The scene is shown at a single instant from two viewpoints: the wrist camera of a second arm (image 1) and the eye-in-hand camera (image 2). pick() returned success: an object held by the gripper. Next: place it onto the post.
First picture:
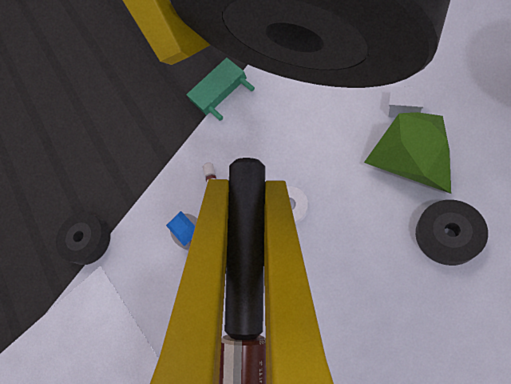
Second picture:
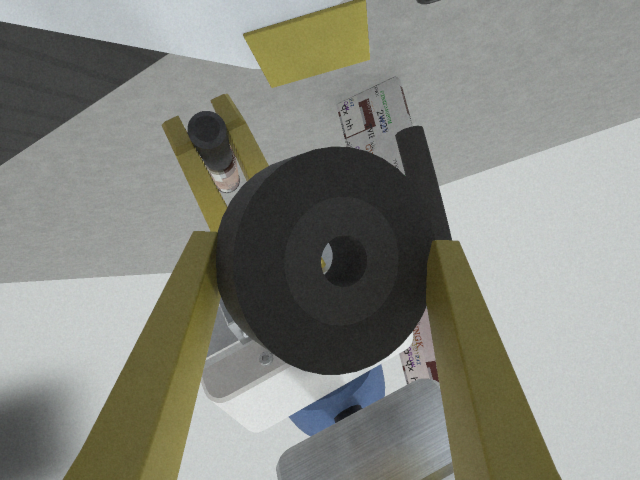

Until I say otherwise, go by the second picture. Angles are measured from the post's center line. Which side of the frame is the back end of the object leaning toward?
Right
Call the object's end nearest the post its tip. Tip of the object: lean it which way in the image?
Right
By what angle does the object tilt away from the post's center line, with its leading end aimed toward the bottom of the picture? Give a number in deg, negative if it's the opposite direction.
-1
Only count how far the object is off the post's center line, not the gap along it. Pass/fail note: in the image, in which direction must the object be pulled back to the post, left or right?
Left
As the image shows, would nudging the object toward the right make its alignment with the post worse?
Yes
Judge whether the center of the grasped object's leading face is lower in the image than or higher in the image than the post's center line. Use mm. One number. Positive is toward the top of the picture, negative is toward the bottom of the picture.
-27
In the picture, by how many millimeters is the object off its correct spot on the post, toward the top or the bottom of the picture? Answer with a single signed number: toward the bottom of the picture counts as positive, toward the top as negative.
+27 mm
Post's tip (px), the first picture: (247, 160)
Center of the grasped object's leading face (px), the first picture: (294, 38)
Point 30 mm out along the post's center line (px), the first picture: (250, 38)
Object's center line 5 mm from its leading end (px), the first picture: (303, 6)
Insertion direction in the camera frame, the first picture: [-0.02, 0.99, -0.16]
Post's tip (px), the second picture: (206, 128)
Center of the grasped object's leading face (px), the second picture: (312, 256)
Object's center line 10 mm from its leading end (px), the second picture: (335, 259)
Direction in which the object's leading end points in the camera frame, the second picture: [-0.42, -0.03, 0.91]
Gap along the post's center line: 10 mm
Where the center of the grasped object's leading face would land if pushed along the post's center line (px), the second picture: (306, 254)
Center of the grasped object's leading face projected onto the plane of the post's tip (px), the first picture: (294, 105)
